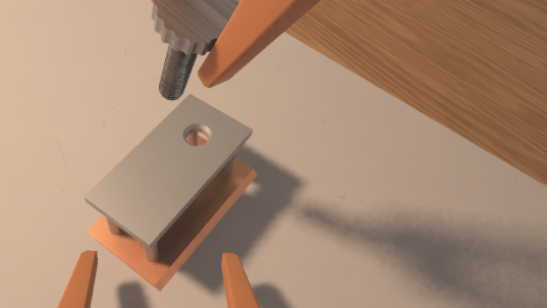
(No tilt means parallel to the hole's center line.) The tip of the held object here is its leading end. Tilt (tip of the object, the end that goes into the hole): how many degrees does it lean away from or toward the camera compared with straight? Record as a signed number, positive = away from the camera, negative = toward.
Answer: 18.3°
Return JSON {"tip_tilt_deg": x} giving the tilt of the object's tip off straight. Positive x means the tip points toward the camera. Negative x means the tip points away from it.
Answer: {"tip_tilt_deg": -18.3}
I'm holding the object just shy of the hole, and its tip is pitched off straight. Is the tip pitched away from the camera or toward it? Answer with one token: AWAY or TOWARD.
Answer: AWAY
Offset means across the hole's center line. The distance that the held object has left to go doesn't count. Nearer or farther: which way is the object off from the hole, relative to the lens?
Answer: Nearer
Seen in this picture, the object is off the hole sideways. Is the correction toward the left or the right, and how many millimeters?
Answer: Toward the right, 8.9 mm
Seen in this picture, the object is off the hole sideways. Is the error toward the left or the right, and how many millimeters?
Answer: Toward the left, 8.9 mm
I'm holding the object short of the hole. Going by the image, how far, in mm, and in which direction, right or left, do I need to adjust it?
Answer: 8.9 mm, right
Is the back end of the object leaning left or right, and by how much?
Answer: Right, 9.2°
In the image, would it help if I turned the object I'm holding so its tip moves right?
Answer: Yes
